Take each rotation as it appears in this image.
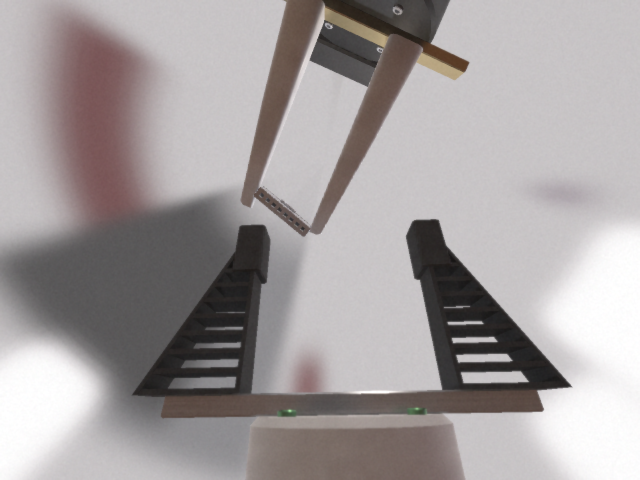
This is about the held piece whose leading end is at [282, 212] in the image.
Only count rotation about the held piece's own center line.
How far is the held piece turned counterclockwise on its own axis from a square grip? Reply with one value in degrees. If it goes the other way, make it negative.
-18
